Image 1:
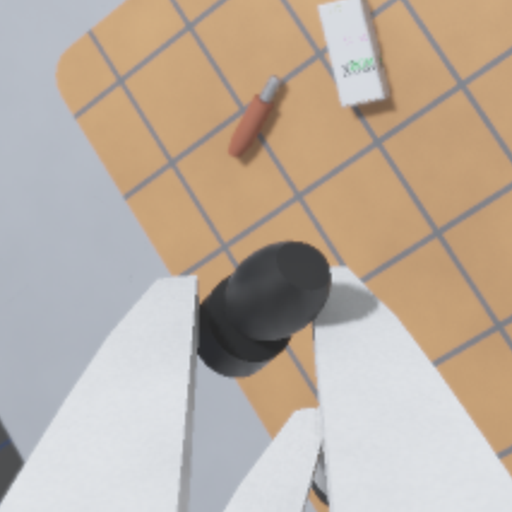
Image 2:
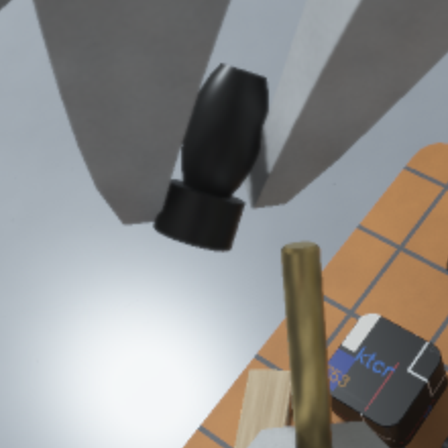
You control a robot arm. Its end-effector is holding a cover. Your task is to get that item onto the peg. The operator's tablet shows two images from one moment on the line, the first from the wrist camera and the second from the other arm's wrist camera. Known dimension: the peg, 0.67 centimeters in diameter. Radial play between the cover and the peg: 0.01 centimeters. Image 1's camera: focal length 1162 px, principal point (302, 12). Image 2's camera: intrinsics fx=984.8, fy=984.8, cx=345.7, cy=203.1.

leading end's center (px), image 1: (233, 333)
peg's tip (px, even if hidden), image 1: (355, 339)
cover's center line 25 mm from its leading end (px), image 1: (294, 274)
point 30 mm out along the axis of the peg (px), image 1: (363, 252)
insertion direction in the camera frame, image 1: [0.01, 0.60, 0.80]
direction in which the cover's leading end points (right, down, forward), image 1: [-0.37, 0.52, 0.77]
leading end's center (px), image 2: (191, 239)
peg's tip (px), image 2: (300, 244)
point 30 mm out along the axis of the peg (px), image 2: (286, 64)
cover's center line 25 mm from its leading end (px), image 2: (237, 90)
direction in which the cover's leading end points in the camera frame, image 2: [-0.30, 0.95, 0.07]
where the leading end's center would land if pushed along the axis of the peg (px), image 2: (193, 259)
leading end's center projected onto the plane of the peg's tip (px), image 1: (234, 342)
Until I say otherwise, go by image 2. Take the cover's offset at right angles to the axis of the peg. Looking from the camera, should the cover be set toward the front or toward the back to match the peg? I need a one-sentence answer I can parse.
It should be set toward the back.
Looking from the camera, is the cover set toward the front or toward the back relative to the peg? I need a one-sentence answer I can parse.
It is set toward the front.
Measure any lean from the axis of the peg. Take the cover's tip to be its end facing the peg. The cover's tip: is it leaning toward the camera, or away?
toward
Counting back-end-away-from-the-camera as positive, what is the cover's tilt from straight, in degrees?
3 degrees
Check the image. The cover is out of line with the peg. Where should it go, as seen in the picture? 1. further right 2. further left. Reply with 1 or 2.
1
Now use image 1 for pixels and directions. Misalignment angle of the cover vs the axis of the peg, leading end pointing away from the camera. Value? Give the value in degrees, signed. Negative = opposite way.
3
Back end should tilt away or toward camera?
away
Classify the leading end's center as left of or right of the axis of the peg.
left
